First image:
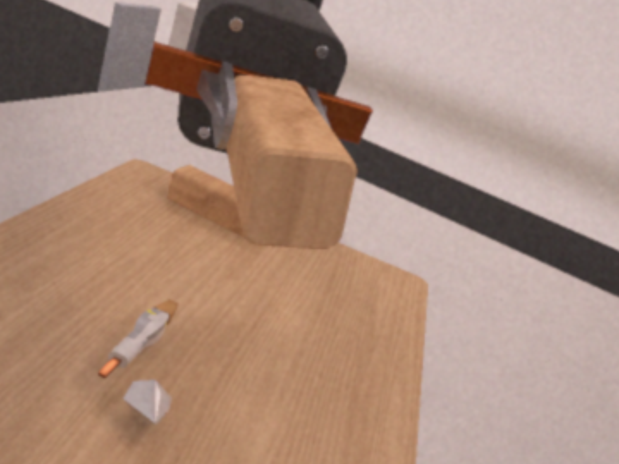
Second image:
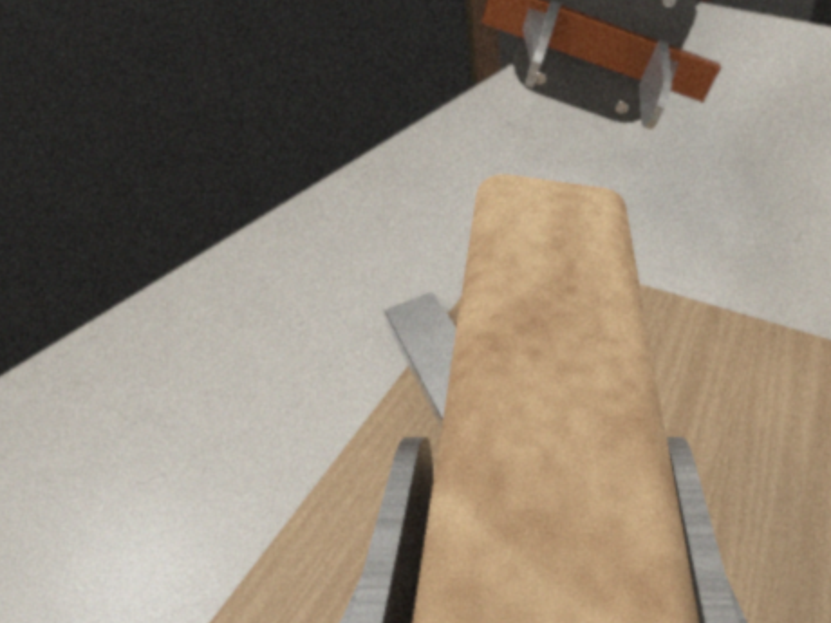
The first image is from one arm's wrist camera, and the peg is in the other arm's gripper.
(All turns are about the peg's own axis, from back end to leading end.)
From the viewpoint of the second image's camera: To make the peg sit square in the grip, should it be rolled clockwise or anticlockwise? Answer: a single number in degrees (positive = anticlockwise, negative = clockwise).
10
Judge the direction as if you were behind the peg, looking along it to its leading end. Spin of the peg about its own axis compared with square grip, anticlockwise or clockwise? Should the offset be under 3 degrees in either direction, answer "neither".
Clockwise
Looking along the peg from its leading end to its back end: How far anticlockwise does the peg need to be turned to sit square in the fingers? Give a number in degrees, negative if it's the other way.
-10
